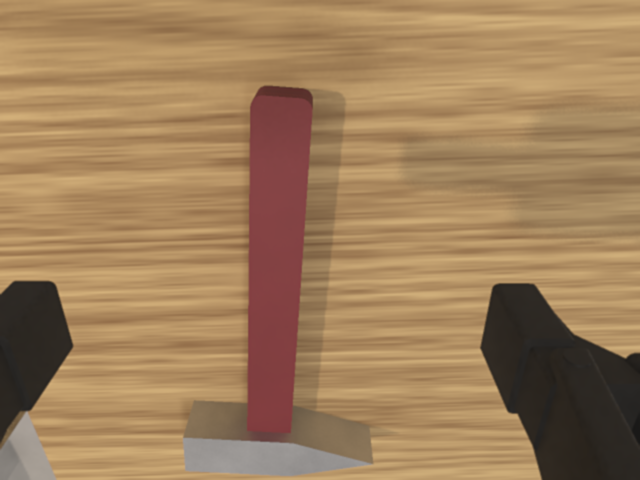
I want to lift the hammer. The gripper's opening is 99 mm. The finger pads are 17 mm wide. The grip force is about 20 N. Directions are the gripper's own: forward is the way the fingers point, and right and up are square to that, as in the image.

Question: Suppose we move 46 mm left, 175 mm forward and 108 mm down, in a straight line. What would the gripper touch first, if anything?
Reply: The table

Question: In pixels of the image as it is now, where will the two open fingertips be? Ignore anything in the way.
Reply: [155, 288] and [308, 289]

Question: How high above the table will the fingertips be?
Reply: -16 mm

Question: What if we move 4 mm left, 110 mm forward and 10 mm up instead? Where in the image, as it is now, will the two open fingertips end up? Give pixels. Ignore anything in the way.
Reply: [169, 139] and [404, 140]

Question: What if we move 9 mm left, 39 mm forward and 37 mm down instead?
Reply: [116, 334] and [407, 336]

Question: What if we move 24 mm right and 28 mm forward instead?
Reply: [194, 257] and [541, 259]

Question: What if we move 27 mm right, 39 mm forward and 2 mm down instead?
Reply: [211, 246] and [533, 248]
